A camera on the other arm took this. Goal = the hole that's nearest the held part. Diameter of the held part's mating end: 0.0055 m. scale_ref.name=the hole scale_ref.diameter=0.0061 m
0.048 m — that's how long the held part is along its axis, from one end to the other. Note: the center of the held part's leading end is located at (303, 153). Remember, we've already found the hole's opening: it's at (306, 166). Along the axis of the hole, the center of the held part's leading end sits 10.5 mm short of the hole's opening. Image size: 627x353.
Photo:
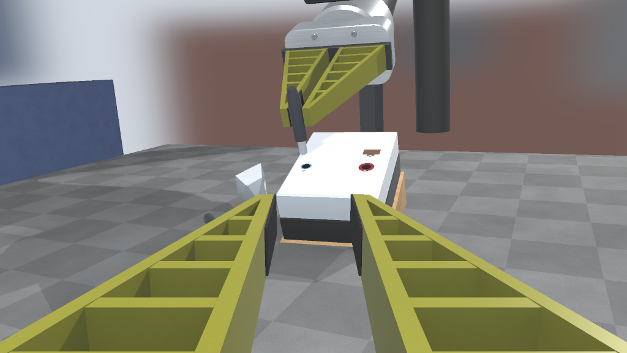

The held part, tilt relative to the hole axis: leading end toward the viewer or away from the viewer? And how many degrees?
0 degrees
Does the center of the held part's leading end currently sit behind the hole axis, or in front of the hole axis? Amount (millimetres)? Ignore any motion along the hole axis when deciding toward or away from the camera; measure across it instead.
0.2 mm in front
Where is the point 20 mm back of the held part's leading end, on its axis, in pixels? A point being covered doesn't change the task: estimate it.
(298, 127)
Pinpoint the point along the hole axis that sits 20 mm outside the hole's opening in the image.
(301, 140)
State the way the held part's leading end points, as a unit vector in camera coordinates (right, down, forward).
[0.15, 0.85, 0.50]
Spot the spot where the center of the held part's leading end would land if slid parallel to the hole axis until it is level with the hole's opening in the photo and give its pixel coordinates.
(306, 166)
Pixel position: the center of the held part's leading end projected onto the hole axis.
(303, 153)
